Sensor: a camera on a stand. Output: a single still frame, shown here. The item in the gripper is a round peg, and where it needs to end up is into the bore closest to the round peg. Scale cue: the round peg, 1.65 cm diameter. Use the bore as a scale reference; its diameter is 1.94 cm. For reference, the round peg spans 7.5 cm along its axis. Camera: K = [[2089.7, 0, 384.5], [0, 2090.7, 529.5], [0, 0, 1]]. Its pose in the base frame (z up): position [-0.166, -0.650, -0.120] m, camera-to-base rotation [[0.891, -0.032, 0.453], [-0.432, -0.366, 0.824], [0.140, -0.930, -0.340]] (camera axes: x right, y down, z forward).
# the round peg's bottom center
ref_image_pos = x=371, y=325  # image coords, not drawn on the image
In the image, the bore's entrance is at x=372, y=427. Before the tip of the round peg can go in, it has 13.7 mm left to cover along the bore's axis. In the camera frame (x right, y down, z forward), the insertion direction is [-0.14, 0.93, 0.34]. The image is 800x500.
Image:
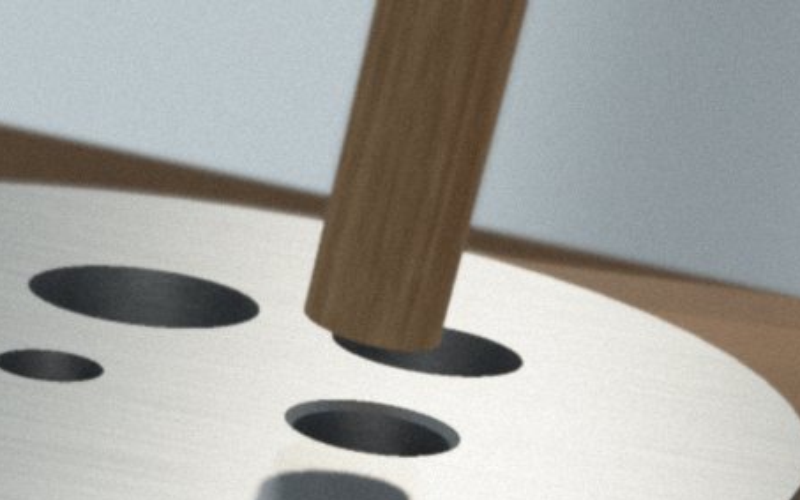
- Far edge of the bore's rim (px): x=375, y=404
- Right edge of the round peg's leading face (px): x=439, y=342
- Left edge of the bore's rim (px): x=293, y=415
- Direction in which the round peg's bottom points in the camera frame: [-0.24, 0.90, 0.36]
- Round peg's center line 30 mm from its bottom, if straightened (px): x=408, y=68
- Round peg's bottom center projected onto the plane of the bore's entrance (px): x=356, y=435
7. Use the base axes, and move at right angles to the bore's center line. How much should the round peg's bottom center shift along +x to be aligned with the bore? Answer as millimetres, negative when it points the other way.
+3.7
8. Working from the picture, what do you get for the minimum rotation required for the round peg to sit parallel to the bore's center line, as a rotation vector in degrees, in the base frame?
[-4, -4, 0]
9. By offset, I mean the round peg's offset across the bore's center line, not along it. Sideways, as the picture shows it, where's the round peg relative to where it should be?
Too far left
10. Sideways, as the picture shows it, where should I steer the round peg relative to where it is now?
Further right
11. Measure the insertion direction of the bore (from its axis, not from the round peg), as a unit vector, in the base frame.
[0.00, 0.00, -1.00]
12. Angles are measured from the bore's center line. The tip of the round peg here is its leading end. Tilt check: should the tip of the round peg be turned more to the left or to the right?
right
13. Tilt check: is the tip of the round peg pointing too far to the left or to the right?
left
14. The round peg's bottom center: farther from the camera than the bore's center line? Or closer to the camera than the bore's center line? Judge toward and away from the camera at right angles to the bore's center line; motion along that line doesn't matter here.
Closer
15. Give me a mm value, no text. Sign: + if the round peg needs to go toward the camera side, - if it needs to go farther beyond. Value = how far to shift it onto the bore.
-4.4
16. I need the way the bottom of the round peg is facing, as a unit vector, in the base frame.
[-0.07, 0.07, -0.99]
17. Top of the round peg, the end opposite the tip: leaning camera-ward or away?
Camera-ward
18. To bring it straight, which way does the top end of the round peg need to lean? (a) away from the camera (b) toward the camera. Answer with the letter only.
a
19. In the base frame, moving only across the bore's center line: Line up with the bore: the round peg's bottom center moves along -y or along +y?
+y
